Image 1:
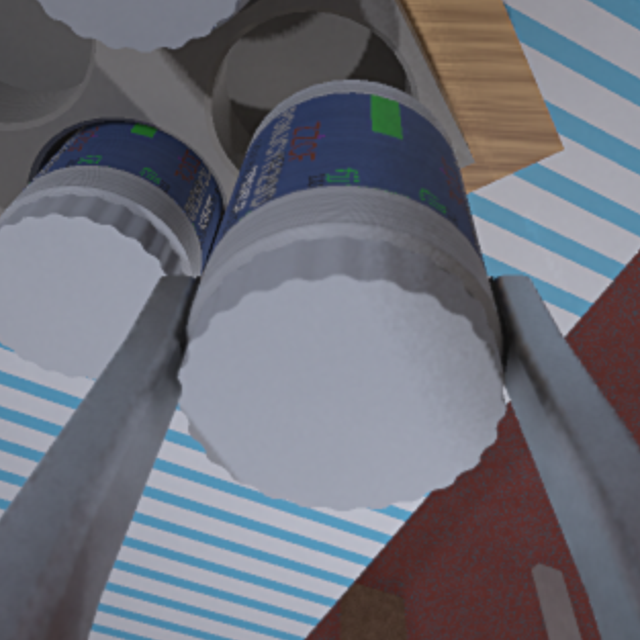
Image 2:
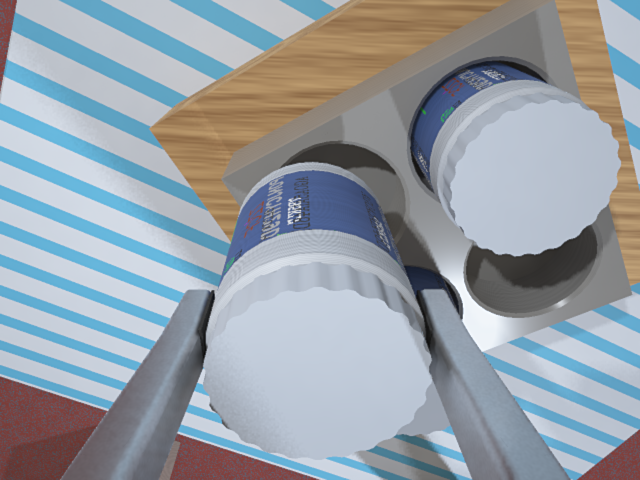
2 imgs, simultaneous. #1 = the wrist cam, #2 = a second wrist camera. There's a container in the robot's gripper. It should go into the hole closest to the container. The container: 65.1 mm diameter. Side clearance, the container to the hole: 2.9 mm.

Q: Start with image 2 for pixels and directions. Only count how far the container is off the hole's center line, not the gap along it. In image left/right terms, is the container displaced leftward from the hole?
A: Yes
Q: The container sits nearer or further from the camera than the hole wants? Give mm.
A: Nearer, 7.5 mm.
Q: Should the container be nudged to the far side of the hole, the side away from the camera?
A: Yes
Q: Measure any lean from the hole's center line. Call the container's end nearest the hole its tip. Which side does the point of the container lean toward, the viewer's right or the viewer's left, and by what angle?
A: The viewer's left, 1.7°
